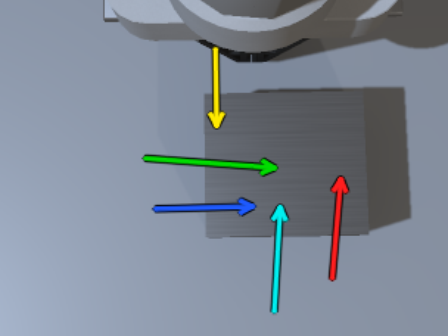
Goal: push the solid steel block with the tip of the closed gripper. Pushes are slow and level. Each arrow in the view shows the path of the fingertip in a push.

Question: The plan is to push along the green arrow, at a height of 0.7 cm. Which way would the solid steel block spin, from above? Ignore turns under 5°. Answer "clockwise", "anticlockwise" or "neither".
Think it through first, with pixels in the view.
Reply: The push goes from (145, 158) to (274, 167).
In the view, it goes mostly right.
The center of mass is at (283, 167).
The push's line passes through the center of mass.
Pushing right, through the center of mass, slides it with almost no turn.
Answer: neither
